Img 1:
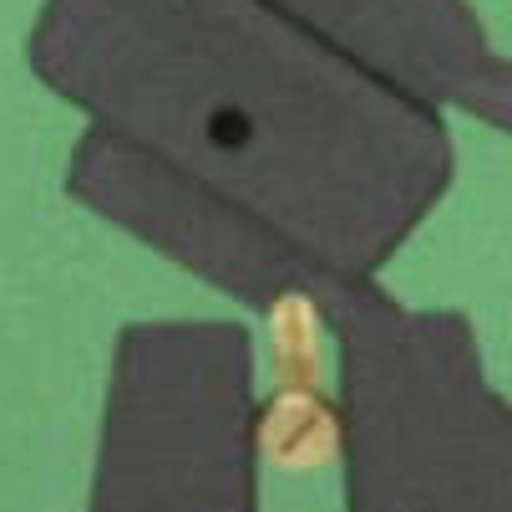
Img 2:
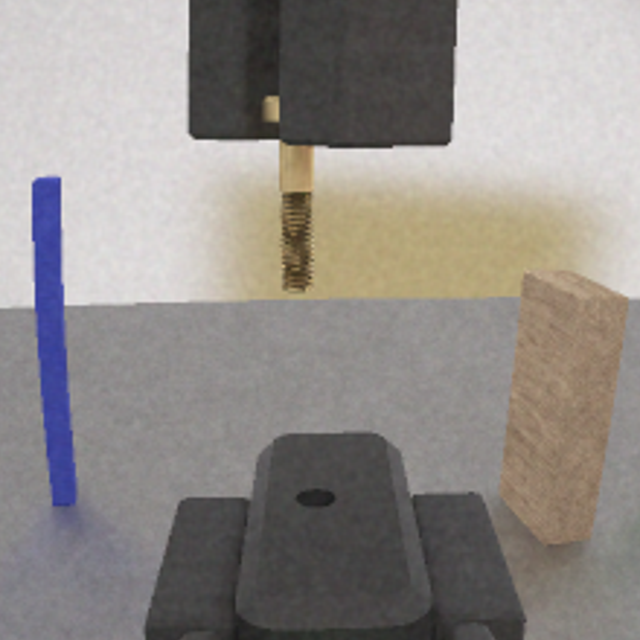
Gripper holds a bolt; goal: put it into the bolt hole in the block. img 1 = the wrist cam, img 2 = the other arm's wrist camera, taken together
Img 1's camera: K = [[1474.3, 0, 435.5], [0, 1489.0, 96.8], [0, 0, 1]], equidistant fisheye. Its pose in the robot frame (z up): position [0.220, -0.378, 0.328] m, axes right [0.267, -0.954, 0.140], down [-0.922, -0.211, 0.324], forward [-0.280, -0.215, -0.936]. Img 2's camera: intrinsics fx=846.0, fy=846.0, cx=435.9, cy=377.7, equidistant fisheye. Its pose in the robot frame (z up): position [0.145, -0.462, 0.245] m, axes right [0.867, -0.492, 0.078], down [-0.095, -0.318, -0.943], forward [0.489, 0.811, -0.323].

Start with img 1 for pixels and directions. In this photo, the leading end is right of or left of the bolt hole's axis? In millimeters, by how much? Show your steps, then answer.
Leading end at (292, 312), bolt hole at (229, 128)
Gap along the axis ≈ 24.0 mm
Pushed straight in, it lands at (287, 180)
Its miss has a component of 58.6 px right
Scale that way ≈ 11.12 px/mm
Offset = 58.6 / 11.12 = 5.3 mm
So: 5.3 mm right

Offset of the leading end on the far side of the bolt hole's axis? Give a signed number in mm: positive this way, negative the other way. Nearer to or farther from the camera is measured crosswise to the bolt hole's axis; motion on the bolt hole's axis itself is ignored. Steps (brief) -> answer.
Img 1: leading end at (292, 312), bolt hole at (229, 128)
Img 2: leading end at (297, 288), bolt hole at (316, 498)
Let g be the gap along the axis, d the offset away from img 1's camera, and s the offset to the right in img 1
s ≈ 5.3 mm
In img 1 it looks 13.5 mm out along the axis: 0.38 g + 0.92 d - 0.05 s = 13.5
In img 2 it looks 18.0 mm out along the axis: 0.89 g - 0.26 d - 0.38 s = 18.0
Solving: g = 24.0 mm, d = 5.1 mm
So: +5.1

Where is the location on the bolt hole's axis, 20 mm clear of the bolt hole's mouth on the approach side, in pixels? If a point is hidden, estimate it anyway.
(223, 229)

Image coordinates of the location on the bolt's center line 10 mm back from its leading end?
(295, 383)

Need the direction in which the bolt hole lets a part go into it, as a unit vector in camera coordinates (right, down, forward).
[-0.11, -0.36, 0.93]

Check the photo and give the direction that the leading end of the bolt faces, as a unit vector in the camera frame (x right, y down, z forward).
[-0.11, -0.36, 0.93]

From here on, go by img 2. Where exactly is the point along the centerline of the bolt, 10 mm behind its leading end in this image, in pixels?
(296, 173)

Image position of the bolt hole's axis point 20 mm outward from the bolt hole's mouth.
(311, 311)

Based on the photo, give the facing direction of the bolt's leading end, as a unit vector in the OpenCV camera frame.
[-0.03, 0.94, 0.33]

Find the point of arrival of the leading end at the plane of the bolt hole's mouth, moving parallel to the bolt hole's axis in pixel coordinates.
(305, 532)
